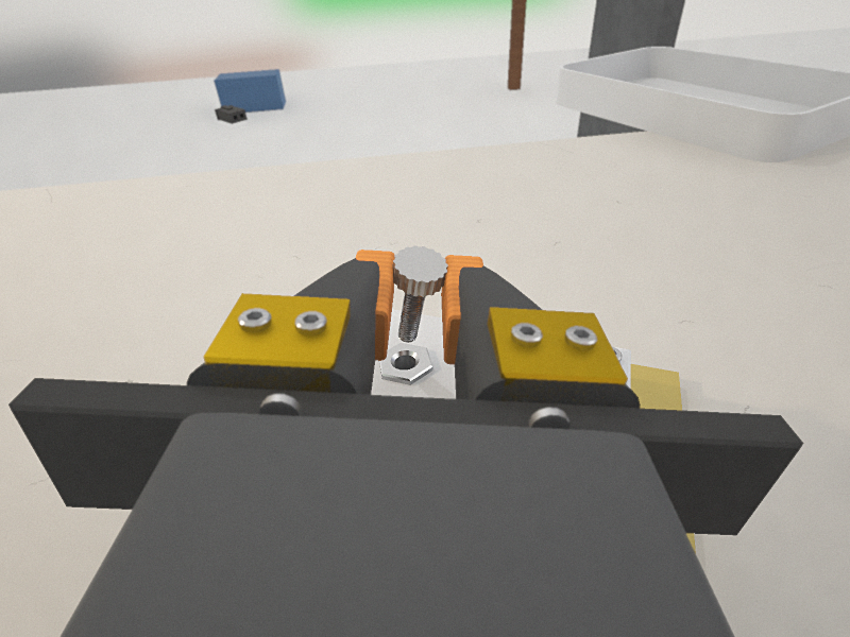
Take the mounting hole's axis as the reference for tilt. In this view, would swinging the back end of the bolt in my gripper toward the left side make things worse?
No
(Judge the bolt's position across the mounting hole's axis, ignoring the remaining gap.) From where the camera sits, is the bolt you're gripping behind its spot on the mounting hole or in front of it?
In front
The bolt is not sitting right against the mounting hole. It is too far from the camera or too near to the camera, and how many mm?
Too near to the camera, by 1 mm.
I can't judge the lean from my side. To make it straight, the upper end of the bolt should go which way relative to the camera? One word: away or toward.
away
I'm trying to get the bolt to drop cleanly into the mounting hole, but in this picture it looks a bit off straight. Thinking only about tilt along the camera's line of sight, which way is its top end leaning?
Toward the camera
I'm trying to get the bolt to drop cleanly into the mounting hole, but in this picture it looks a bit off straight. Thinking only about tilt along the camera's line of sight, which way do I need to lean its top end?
Away from the camera
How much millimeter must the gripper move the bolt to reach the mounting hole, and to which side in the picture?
1 mm to the left
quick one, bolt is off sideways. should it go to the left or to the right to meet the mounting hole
to the left
